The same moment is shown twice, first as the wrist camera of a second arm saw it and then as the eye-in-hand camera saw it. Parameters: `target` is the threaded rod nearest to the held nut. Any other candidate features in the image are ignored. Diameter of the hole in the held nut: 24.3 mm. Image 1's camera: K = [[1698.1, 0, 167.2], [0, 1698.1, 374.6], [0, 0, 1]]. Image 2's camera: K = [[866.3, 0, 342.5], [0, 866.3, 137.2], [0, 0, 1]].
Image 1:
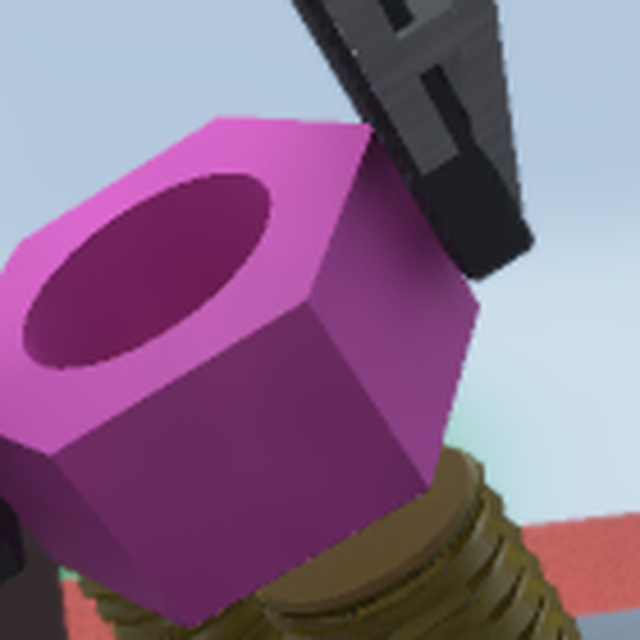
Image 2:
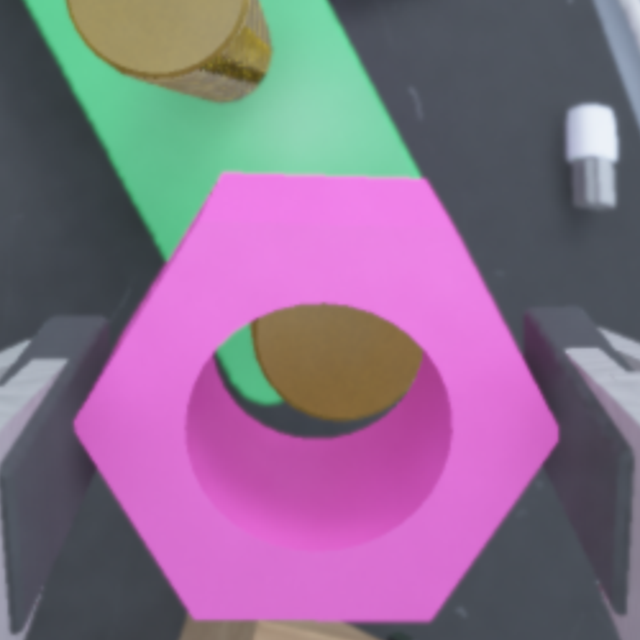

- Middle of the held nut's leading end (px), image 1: (263, 438)
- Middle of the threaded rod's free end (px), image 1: (359, 519)
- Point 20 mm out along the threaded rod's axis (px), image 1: (247, 343)
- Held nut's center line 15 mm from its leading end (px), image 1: (177, 314)
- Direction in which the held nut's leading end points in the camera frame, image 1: [0.52, 0.71, 0.47]
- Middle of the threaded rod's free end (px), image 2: (343, 332)
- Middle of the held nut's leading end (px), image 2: (318, 340)
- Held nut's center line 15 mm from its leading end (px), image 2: (319, 402)
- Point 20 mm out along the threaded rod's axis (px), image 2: (353, 377)
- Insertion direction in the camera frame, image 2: [-0.05, -0.01, 1.00]
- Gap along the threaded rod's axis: 10.9 mm
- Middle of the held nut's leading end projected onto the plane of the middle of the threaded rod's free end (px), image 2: (316, 319)
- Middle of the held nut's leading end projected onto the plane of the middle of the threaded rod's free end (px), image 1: (324, 531)
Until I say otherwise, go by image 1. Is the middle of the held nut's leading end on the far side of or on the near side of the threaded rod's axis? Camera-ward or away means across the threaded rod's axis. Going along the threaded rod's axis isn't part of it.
Far side
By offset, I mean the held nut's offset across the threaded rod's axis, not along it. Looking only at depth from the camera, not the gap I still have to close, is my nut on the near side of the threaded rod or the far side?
It's on the far side.
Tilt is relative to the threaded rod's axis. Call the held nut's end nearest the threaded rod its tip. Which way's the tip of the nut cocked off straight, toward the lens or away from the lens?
Away
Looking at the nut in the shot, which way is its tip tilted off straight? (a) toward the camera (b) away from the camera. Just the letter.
b
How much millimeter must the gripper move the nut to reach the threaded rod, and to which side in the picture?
3.3 mm to the right
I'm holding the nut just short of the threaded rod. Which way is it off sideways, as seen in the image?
Left.
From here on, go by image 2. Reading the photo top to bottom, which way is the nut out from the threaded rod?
Toward the top
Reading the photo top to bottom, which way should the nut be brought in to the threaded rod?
Toward the bottom
